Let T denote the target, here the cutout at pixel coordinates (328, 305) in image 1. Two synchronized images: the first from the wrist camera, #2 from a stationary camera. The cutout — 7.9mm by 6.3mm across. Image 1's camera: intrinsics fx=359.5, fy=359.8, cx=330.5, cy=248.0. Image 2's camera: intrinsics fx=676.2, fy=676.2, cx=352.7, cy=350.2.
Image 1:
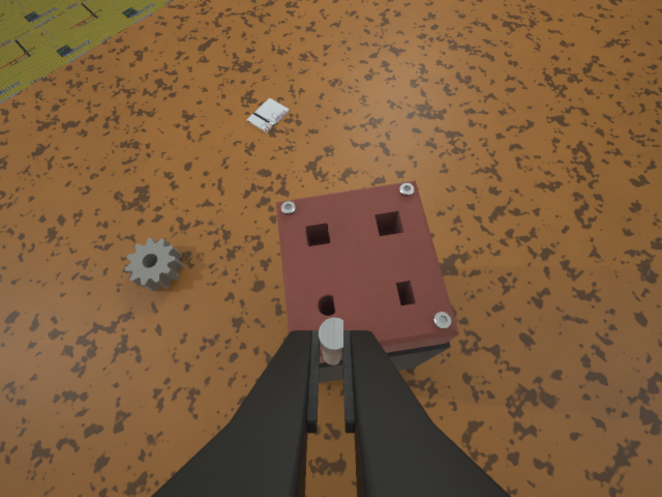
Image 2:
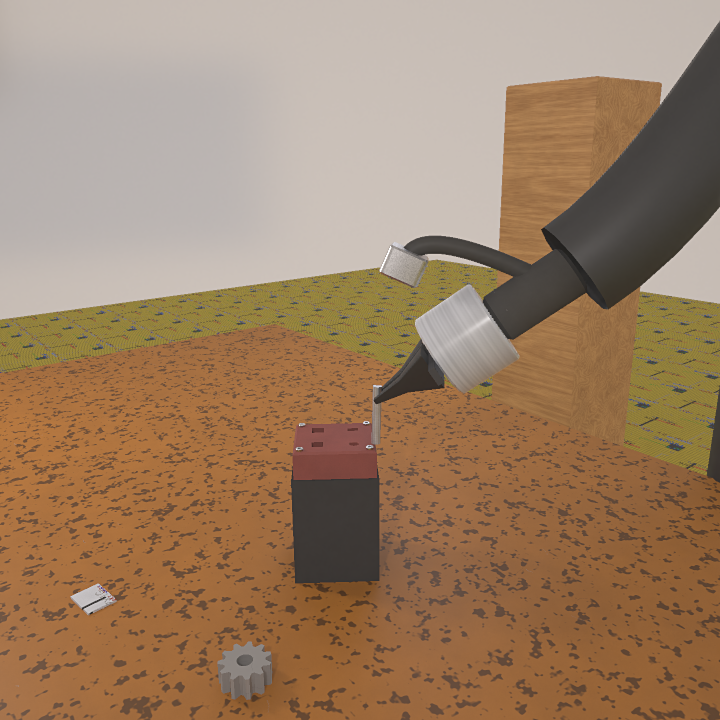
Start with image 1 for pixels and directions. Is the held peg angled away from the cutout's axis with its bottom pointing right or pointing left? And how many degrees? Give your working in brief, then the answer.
Bottom at [333, 354]
30 mm back along its center line: [333, 343]
If it were straight, that would be at [328, 341]
The difference has a component of 5.7 px right
At about 3.53 px/mm, that's 5.7 / 3.53 = 1.6 mm
Its tail end leans asin(1.6 / 30) = 3° that way, so its bottom points left
Answer: 3° left
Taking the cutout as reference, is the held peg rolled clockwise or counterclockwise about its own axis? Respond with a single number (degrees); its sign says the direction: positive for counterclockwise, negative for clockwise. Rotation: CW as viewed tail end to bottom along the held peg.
-8
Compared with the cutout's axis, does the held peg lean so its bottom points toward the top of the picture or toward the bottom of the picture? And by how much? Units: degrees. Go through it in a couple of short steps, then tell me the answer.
Bottom at [333, 354]
30 mm back along its center line: [333, 343]
If it were straight, that would be at [328, 341]
The difference has a component of 2.5 px toward the bottom of the picture
At about 3.61 px/mm, that's 2.5 / 3.61 = 0.7 mm
Its tail end leans asin(0.7 / 30) = 1° that way, so its bottom points toward the top of the picture
Answer: 1° up
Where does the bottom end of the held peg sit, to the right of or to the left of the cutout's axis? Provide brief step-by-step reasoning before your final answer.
Bottom at [333, 354], cutout at [328, 305]
Gap along the axis ≈ 0.3 mm
Pushed straight in, it lands at [333, 354]
Its miss has a component of 5.2 px right
Scale that way ≈ 2.69 px/mm
Offset = 5.2 / 2.69 = 1.9 mm
Answer: right
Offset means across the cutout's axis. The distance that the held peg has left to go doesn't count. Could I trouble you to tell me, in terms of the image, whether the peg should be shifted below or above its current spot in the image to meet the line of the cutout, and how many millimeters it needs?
Above, 18.1 mm
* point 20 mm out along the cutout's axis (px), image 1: [324, 290]
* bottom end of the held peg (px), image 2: [375, 443]
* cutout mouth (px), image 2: [353, 443]
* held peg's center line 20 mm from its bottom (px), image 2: [376, 420]
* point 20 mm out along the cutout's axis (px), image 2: [353, 421]
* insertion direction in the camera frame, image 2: [0.01, 0.96, 0.28]
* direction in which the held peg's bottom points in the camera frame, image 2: [-0.02, 0.97, 0.23]
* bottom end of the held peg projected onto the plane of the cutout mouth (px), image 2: [375, 443]
